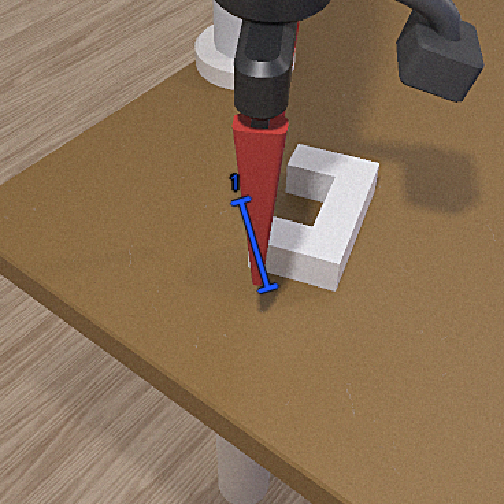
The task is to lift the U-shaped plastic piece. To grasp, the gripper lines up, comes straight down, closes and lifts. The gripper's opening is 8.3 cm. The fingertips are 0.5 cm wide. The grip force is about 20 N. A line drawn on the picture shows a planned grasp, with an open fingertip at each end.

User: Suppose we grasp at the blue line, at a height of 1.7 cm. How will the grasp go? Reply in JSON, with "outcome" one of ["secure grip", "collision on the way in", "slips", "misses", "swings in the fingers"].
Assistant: {"outcome": "slips"}
